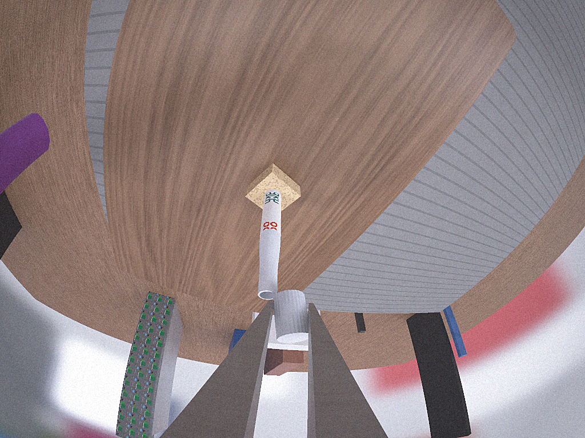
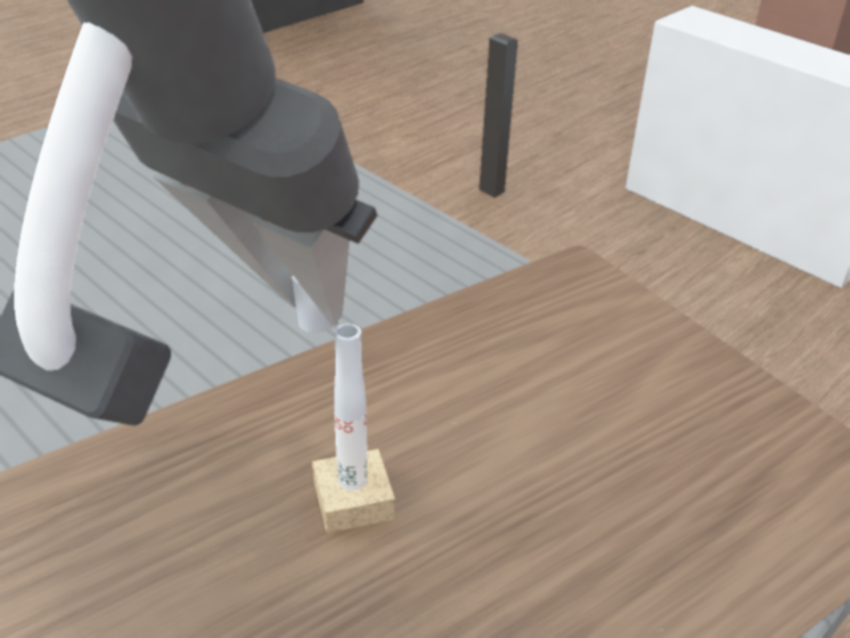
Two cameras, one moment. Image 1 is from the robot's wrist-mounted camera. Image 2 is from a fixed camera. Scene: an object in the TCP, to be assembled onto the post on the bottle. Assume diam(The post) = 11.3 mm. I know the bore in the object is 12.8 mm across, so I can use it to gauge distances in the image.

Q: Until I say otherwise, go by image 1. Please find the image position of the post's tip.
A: (267, 295)
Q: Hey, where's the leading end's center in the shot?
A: (288, 297)
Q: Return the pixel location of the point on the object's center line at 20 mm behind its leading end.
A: (293, 330)
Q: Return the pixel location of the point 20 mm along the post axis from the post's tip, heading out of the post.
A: (266, 327)
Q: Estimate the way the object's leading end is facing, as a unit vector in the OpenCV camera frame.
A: [-0.13, -0.68, 0.72]
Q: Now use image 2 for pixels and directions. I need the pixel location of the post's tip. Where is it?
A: (347, 331)
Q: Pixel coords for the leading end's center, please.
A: (319, 321)
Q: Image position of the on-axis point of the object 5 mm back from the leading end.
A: (318, 311)
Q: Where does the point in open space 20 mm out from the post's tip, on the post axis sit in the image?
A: (346, 294)
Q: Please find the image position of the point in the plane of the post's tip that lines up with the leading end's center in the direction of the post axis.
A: (319, 327)
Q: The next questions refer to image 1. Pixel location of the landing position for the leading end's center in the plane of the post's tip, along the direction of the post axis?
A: (288, 292)
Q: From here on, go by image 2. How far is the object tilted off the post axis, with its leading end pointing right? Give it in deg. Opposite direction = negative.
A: 4
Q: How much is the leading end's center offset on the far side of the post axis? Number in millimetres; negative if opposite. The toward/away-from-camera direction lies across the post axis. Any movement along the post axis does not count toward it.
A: 3.9
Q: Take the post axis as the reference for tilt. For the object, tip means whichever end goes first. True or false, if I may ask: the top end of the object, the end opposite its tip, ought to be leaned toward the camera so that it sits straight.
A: True
